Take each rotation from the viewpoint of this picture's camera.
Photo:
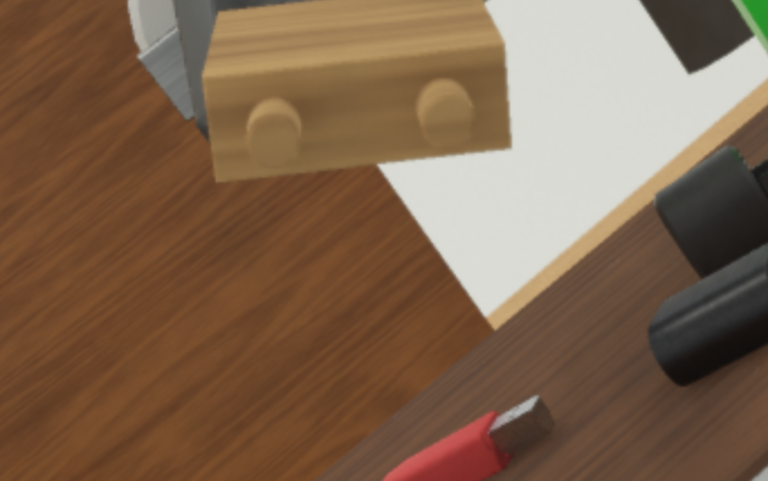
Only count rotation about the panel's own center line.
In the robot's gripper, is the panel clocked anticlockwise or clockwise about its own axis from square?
Clockwise
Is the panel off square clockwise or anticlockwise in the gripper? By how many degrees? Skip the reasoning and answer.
30° clockwise
